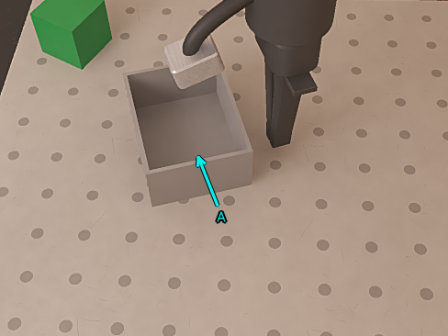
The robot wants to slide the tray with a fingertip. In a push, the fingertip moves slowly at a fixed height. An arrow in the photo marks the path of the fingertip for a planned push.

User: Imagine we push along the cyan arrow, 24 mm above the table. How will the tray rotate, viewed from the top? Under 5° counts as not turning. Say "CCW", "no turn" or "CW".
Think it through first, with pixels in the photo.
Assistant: The push goes from (217, 204) to (198, 157).
In the photo, it goes mostly up.
The center of mass is at (186, 132).
The push's line passes through the center of mass.
Pushing up, through the center of mass, slides it with almost no turn.
Answer: no turn
